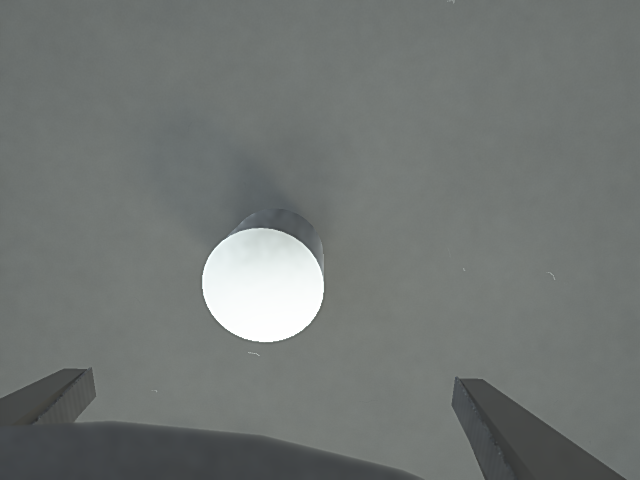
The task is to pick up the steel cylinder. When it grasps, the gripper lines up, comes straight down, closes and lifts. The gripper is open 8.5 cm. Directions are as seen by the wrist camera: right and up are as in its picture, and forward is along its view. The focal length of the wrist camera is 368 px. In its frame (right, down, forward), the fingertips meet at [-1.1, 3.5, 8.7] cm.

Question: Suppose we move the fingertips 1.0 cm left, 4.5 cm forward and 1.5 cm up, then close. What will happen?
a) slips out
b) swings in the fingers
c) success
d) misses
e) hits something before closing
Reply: d

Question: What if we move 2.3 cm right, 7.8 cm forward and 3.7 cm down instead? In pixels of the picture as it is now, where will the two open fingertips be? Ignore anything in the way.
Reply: [251, 397] and [440, 402]

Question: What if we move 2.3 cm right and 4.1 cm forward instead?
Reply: [233, 336] and [477, 342]

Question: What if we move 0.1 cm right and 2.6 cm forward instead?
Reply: [147, 349] and [425, 356]

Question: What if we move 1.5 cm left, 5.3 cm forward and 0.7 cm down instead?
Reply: [140, 347] and [364, 352]

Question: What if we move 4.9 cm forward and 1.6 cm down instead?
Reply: [175, 374] and [405, 380]
